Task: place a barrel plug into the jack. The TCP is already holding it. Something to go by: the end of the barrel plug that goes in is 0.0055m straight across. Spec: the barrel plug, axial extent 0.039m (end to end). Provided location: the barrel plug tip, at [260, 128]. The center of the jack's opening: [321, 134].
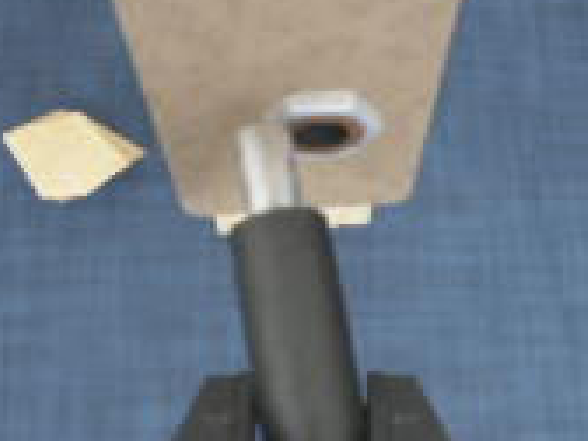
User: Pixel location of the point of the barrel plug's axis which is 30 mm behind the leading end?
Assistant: [313, 421]
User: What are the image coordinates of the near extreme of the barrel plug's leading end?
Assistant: [259, 118]
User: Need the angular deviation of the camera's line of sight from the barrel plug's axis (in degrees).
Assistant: 61 degrees
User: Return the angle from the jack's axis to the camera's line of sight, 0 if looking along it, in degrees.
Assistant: 63 degrees
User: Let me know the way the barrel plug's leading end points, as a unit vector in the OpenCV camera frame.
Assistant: [-0.17, -0.96, 0.20]
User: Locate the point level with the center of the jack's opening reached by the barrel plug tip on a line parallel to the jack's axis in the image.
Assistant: [259, 113]
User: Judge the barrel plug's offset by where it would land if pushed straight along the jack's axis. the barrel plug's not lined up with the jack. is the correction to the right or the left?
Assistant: to the right
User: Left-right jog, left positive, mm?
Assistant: -6.2 mm
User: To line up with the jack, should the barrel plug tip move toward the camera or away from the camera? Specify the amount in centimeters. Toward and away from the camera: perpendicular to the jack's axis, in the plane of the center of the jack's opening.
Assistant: away, 0.57 cm
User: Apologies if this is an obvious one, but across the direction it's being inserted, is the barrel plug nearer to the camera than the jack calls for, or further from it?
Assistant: nearer
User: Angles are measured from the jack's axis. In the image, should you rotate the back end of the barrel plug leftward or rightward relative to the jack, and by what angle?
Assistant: Leftward, 6°
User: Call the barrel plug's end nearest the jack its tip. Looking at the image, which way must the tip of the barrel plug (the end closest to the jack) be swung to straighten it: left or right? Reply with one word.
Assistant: right
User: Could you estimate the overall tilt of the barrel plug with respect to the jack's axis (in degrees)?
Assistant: 6 degrees
